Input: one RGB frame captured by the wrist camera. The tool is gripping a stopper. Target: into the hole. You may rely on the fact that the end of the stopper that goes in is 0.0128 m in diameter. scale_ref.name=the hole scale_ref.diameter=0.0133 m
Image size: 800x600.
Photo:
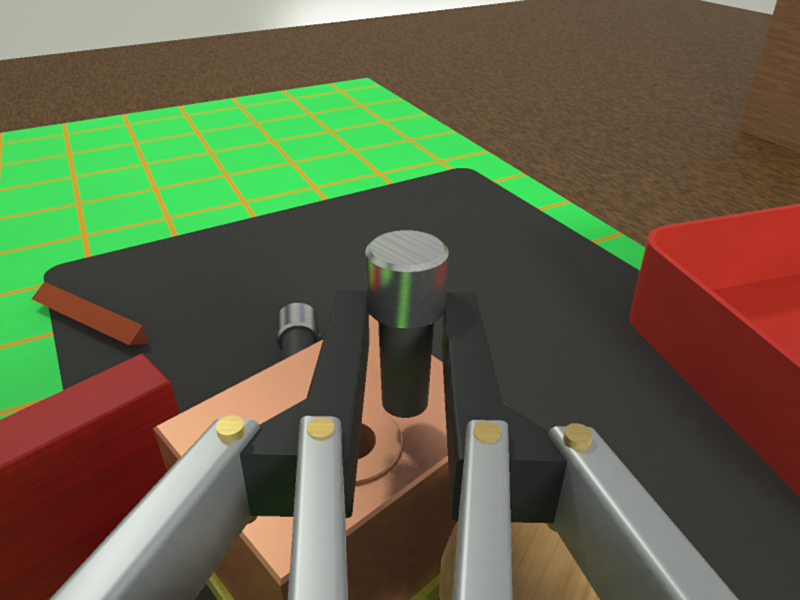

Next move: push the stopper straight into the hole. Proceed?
Not yet. Move the stopper 14 mm left and 5 mm towards the camera. Then guide it straight in.

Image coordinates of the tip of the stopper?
[405, 402]

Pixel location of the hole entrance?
[349, 440]

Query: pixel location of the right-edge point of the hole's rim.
[376, 439]

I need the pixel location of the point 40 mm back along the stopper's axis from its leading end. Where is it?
[406, 263]

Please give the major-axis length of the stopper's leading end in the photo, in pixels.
46 px

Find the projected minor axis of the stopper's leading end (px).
31 px

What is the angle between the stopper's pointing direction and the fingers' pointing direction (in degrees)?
91°

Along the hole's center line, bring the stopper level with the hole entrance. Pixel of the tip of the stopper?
[405, 422]

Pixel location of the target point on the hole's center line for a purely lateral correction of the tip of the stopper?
[347, 419]
